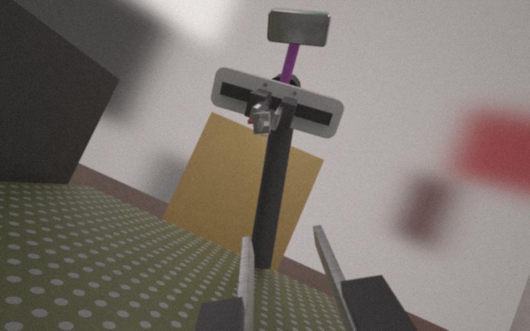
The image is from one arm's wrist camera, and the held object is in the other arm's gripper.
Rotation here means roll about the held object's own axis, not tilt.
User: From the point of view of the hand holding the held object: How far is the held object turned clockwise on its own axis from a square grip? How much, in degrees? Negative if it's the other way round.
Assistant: +18
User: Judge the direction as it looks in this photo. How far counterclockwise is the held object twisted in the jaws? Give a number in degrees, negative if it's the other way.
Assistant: +18
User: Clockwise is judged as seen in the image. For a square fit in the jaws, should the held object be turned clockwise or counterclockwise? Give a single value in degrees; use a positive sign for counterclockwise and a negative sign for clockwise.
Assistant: -18
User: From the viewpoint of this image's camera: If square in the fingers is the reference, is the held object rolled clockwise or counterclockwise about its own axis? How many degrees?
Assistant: Counterclockwise, 18°
